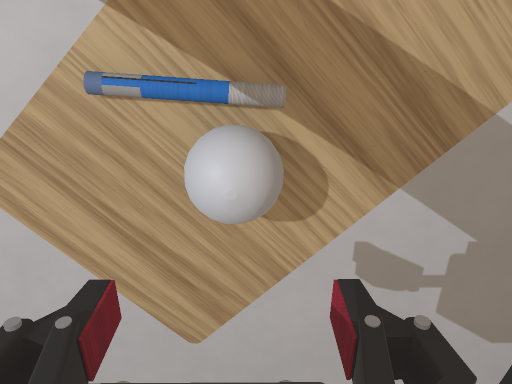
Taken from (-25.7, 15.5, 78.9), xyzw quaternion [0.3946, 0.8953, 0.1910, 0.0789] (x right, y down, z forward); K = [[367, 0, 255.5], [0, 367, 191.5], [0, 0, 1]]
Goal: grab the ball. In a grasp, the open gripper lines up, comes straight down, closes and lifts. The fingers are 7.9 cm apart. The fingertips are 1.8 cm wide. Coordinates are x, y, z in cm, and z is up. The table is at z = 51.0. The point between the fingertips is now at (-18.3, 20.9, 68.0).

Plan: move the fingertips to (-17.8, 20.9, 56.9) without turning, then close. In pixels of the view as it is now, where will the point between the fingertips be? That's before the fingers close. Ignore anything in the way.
(232, 189)

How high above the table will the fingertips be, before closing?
5.9 cm

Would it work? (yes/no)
no

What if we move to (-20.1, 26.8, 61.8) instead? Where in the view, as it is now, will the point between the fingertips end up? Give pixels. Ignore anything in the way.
(334, 260)

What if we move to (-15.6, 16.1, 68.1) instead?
(72, 272)

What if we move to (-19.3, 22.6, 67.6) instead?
(275, 299)
